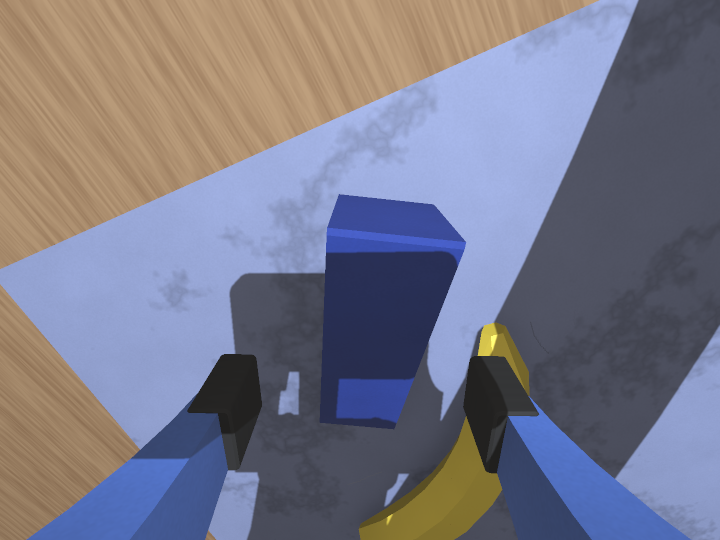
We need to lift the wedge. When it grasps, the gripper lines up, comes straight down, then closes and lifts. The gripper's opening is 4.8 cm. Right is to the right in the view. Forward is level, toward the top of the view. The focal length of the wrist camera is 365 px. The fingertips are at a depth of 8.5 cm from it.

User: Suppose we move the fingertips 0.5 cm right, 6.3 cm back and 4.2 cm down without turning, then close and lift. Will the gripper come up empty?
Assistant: Yes

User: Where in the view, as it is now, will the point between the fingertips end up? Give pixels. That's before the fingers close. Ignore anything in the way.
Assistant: (375, 439)

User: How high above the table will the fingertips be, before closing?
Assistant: 2.2 cm
